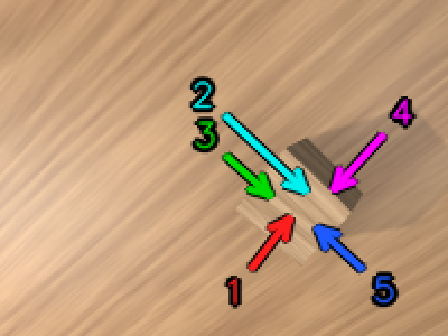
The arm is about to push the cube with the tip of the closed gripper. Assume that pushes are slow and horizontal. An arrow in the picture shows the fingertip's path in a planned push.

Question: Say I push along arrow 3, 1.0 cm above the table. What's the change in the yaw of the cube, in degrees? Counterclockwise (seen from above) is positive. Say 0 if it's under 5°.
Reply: 35
